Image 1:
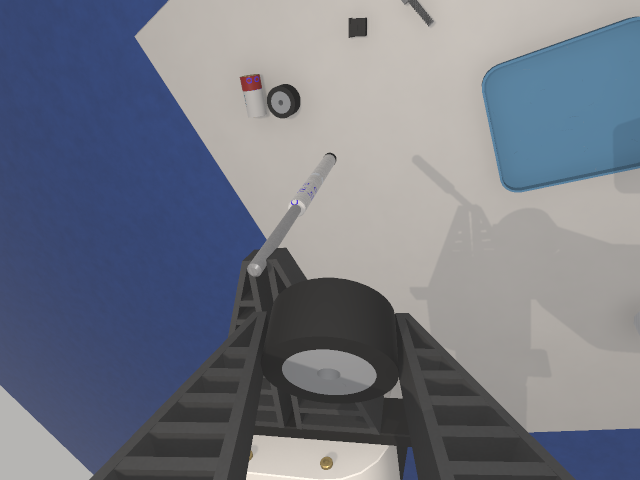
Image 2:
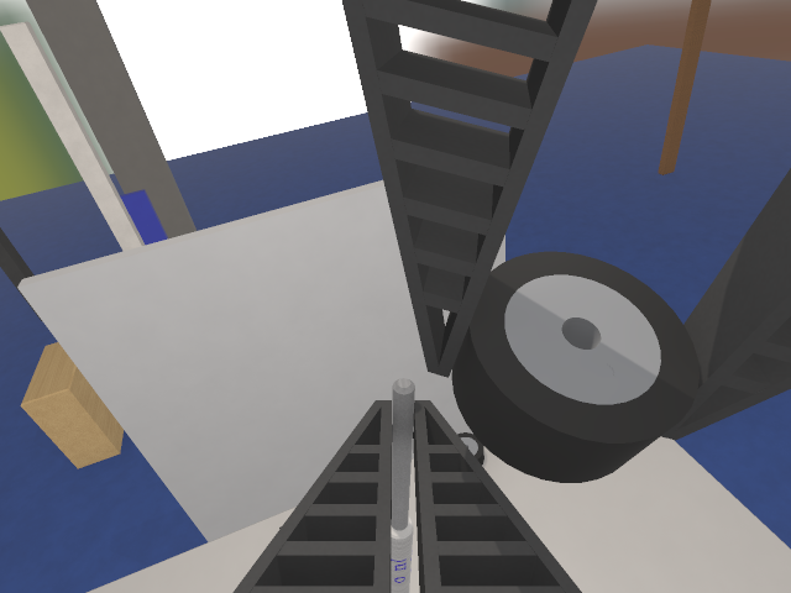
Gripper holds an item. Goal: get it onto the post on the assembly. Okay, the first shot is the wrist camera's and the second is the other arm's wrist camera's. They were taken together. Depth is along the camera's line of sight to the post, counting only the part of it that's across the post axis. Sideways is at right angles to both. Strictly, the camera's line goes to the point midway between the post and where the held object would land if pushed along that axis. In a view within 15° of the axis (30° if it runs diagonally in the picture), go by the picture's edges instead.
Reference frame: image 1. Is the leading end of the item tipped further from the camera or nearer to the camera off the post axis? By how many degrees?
nearer, 14 degrees
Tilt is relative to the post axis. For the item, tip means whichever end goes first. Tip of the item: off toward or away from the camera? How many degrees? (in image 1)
Toward, 14°
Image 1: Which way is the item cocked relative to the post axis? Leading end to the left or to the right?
left
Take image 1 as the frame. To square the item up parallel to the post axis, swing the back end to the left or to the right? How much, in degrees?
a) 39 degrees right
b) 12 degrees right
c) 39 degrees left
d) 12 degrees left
d
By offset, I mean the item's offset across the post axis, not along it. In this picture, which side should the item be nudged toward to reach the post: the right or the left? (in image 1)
It should be nudged toward the left.
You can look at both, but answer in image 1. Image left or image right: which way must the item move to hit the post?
Image left
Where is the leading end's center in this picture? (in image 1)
x=333, y=315
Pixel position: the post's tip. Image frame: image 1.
x=253, y=271
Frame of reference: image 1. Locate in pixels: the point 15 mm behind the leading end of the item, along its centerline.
x=329, y=358
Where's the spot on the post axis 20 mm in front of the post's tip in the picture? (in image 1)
x=230, y=305
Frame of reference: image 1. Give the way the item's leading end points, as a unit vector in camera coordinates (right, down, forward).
[0.09, -0.69, 0.72]
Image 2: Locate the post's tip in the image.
x=404, y=383
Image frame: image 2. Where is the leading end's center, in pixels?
x=545, y=386
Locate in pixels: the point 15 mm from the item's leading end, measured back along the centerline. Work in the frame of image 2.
x=571, y=348
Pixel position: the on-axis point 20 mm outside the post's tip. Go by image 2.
x=406, y=315
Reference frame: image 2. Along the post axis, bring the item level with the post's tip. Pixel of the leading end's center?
x=536, y=422
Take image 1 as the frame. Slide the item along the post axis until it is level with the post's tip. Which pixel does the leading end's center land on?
x=338, y=296
